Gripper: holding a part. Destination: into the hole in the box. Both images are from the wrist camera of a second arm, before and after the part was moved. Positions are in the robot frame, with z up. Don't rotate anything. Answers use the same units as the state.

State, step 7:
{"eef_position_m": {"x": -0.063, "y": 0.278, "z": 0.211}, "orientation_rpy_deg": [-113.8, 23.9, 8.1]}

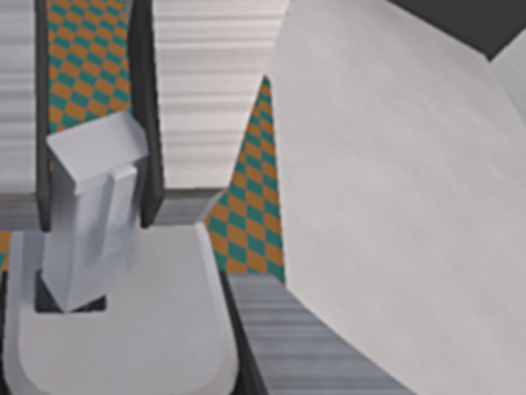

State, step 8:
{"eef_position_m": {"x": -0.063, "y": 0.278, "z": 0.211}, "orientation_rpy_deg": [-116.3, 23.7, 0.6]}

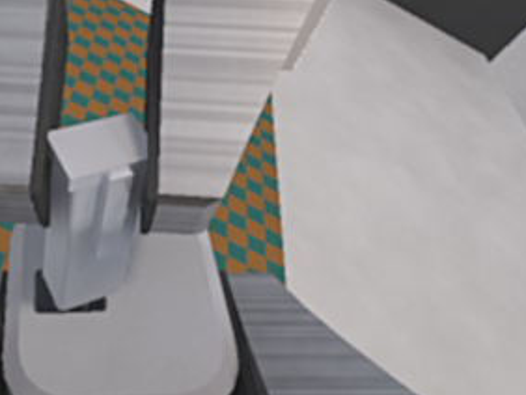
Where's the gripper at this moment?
{"x": -0.063, "y": 0.278, "z": 0.211}

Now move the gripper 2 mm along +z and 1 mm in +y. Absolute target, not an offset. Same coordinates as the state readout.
{"x": -0.063, "y": 0.279, "z": 0.213}
